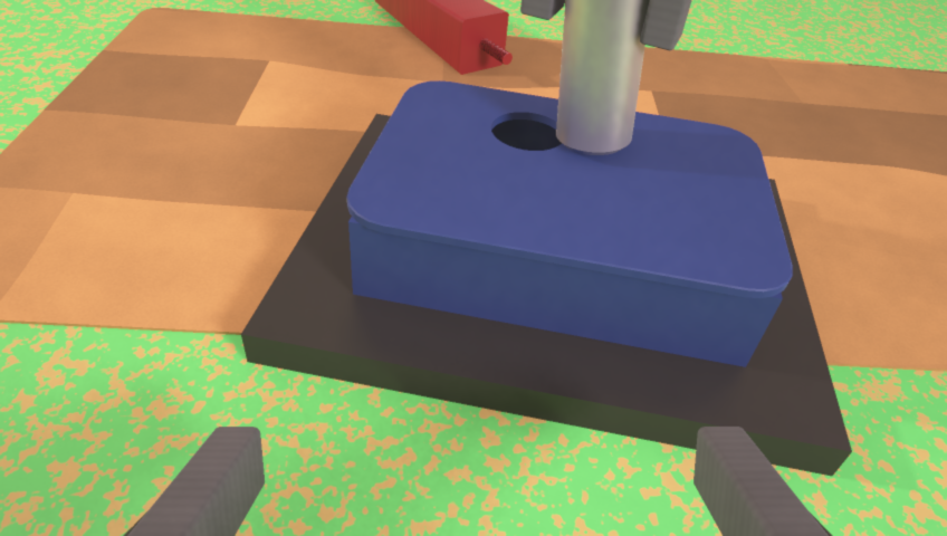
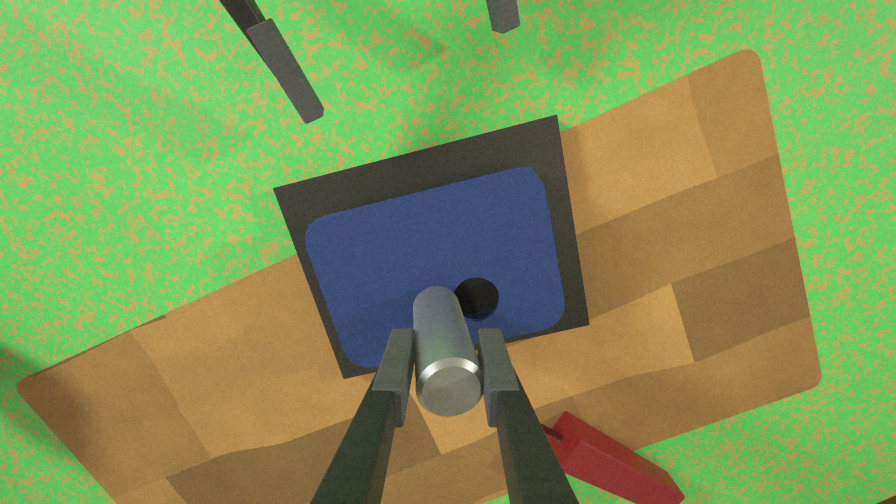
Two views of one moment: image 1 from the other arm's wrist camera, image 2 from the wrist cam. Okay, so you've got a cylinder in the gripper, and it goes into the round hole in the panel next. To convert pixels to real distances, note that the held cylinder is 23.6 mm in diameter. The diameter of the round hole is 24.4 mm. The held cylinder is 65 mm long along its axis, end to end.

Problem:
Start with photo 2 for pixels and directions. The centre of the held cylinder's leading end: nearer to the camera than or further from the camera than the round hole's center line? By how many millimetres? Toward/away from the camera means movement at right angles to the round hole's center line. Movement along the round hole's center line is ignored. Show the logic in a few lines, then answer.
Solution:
Photo 2: tip at (435, 305), round hole at (476, 299)
Photo 1: tip at (593, 140), round hole at (528, 130)
Let g be the gap along the axis, d the offset away from photo 2's camera, and s the offset to the right in photo 2
s ≈ -20.9 mm
In photo 2 it looks -0.9 mm out along the axis: 0.39 g + 0.91 d + 0.14 s = -0.9
In photo 1 it looks -0.4 mm out along the axis: 0.87 g + 0.48 d + 0.11 s = -0.4
Solving: g = 1.2 mm, d = 1.7 mm
Answer: Further, 1.7 mm
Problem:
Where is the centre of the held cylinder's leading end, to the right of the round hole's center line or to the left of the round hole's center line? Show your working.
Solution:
Tip at (435, 305), round hole at (476, 299)
Gap along the axis ≈ 1.3 mm
Pushed straight in, it lands at (435, 304)
Its miss has a component of 40.3 px to the left
Scale that way ≈ 1.93 px/mm
Offset = 40.3 / 1.93 = 20.9 mm
Answer: Left
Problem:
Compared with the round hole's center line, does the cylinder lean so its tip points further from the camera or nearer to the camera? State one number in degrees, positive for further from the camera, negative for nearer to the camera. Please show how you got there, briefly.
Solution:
Tip at (435, 305)
50 mm back along its center line: (446, 364)
If it were straight, that would be at (431, 360)
The difference has a component of 5.6 px further from the camera
At about 2.39 px/mm, that's 5.6 / 2.39 = 2.3 mm
Its tail end leans asin(2.3 / 50) = 3° that way, so its tip points nearer to the camera
Answer: -3
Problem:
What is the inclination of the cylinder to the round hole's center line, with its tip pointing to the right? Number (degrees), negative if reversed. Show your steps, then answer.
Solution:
Tip at (435, 305)
50 mm back along its center line: (446, 364)
If it were straight, that would be at (431, 360)
The difference has a component of 15.1 px to the right
At about 2.69 px/mm, that's 15.1 / 2.69 = 5.6 mm
Its tail end leans asin(5.6 / 50) = 6° that way, so its tip points to the left
Answer: -6
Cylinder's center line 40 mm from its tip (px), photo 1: (607, 9)
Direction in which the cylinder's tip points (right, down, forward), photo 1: [0.00, 0.80, 0.61]
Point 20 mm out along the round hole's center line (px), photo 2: (479, 316)
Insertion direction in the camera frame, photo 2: [0.00, -0.25, 0.97]
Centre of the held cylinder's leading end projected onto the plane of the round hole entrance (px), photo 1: (592, 144)
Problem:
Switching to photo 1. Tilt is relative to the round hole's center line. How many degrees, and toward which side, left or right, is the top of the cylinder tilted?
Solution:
6 degrees, left
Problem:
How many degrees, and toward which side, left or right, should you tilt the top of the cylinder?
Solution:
6 degrees, right
